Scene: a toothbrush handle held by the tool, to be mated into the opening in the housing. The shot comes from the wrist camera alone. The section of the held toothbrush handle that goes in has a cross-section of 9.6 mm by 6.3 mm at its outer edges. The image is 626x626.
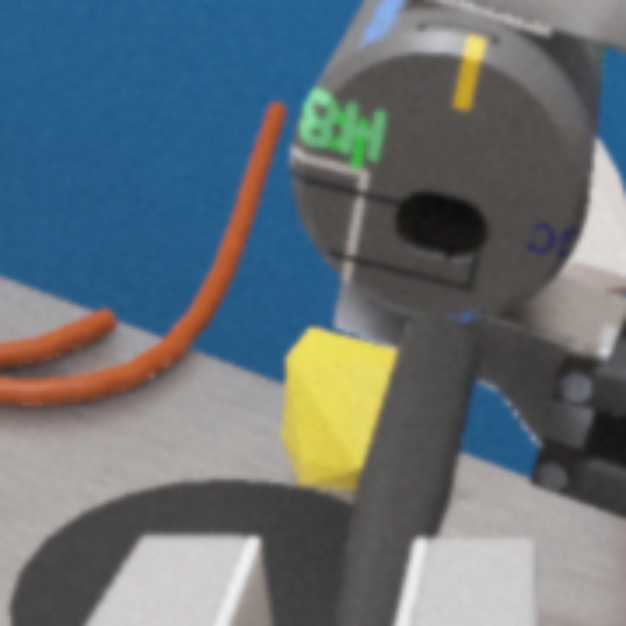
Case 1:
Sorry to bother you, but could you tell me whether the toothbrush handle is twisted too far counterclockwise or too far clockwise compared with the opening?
Clockwise
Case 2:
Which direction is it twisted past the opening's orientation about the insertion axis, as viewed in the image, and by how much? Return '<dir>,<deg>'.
clockwise,12.0
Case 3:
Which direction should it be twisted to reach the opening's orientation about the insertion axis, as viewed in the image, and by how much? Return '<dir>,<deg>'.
counterclockwise,12.0
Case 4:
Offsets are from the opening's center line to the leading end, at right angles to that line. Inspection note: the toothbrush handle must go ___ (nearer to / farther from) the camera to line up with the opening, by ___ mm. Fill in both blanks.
Nearer to, 2.8 mm
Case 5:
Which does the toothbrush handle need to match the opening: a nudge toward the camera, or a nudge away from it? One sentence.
It needs a nudge toward the camera.
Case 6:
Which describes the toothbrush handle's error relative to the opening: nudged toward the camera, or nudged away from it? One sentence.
It's nudged away from the camera.
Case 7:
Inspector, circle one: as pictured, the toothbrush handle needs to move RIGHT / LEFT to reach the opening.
Left
